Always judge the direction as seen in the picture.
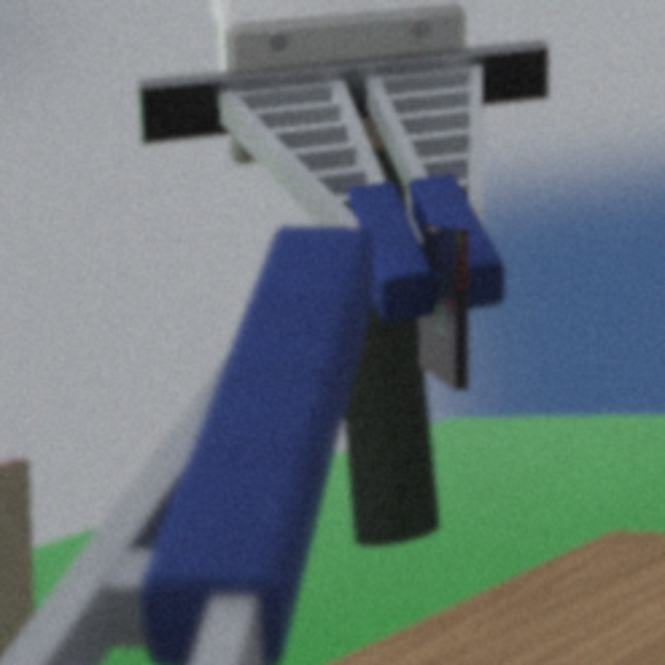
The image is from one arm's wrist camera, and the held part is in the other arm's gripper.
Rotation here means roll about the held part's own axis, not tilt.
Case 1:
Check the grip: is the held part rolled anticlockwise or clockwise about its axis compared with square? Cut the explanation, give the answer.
clockwise

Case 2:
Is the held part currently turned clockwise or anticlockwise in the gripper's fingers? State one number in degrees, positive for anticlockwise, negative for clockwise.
-6
